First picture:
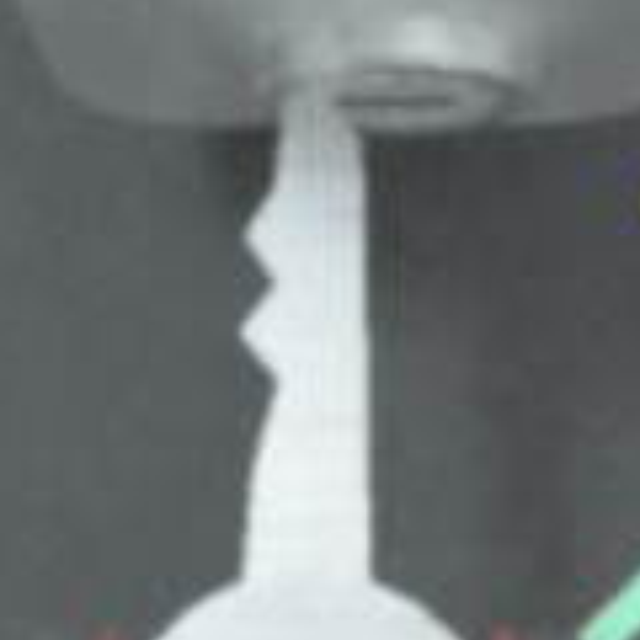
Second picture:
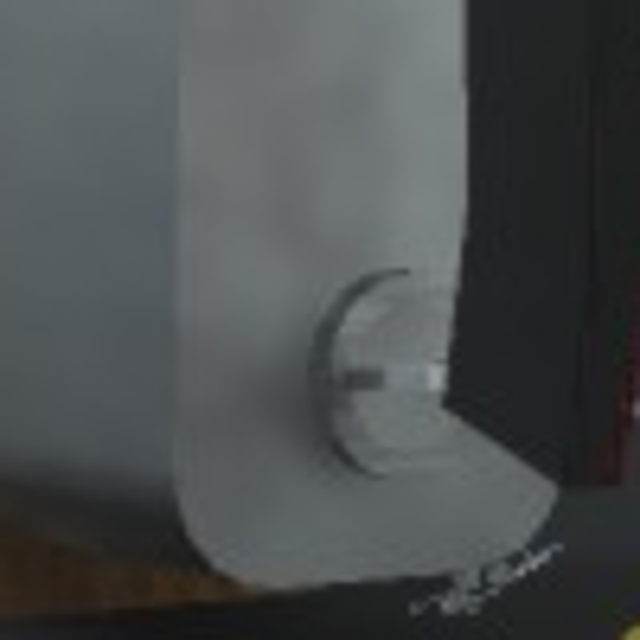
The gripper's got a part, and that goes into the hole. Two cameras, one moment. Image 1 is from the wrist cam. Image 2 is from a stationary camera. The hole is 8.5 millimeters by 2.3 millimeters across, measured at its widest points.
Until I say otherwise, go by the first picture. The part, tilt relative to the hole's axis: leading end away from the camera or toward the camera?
away
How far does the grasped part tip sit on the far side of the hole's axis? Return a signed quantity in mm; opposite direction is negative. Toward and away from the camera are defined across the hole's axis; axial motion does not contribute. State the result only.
-0.3
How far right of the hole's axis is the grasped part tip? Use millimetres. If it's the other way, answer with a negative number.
-6.6
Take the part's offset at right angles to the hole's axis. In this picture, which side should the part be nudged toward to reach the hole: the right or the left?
It should be nudged toward the right.
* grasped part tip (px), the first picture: (300, 104)
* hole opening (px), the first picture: (395, 102)
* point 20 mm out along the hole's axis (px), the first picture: (397, 385)
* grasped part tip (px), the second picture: (356, 377)
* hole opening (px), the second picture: (412, 376)
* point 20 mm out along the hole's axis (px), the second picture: (543, 398)
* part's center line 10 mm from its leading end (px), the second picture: (421, 377)
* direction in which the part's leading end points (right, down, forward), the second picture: [-0.58, 0.04, 0.82]
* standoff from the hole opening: 0.3 mm
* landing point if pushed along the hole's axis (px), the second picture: (354, 377)
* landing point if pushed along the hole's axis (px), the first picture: (300, 101)
